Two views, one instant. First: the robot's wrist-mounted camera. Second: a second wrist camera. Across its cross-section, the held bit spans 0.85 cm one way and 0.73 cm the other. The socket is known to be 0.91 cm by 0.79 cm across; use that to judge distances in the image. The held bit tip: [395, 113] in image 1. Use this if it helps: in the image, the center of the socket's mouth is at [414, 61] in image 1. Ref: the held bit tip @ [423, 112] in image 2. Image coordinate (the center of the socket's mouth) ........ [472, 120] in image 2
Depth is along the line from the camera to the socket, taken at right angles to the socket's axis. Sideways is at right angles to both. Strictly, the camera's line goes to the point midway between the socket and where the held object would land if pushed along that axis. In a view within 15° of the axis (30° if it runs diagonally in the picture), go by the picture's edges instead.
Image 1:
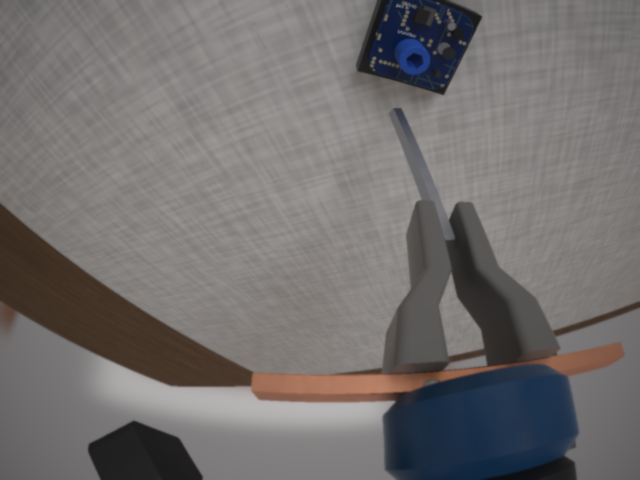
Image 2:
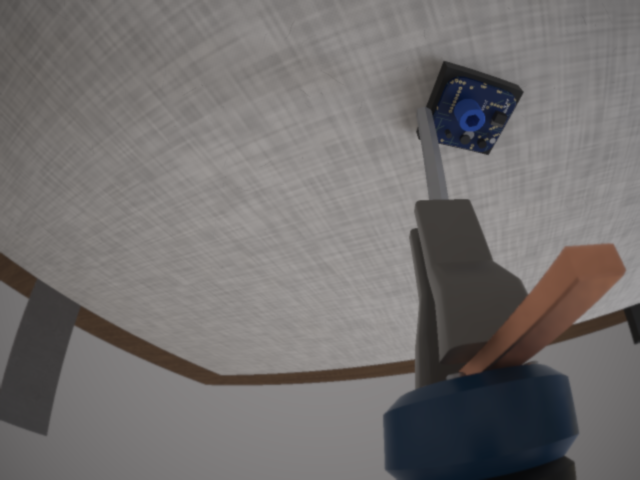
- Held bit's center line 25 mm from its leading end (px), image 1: [409, 144]
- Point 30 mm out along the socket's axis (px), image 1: [432, 90]
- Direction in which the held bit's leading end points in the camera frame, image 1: [-0.10, -0.84, 0.54]
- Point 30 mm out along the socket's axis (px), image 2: [489, 155]
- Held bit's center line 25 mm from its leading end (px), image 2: [429, 144]
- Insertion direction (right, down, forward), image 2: [0.03, -0.80, 0.59]
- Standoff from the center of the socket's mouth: 2.1 mm
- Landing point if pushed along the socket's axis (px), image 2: [422, 110]
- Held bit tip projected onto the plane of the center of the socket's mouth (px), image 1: [395, 110]
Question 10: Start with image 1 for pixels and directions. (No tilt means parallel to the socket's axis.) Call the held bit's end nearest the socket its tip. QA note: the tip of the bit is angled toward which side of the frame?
Left
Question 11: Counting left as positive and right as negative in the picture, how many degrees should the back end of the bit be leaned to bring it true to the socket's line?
2°
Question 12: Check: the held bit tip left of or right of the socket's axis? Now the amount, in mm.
19.7 mm left
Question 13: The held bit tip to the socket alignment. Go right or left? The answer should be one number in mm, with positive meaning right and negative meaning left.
+19.7
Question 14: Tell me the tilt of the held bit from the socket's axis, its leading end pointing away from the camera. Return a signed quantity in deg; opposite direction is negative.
-6
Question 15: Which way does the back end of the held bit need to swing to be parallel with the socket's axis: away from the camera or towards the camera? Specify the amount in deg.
6° towards
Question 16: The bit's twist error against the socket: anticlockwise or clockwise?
The twist error is anticlockwise.
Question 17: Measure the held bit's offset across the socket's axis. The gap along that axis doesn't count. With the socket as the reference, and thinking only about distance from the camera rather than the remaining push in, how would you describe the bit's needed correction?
Closer to the camera
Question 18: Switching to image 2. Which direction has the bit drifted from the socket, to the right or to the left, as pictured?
It has drifted to the left.
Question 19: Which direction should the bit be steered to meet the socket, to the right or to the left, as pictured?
It should be steered to the right.
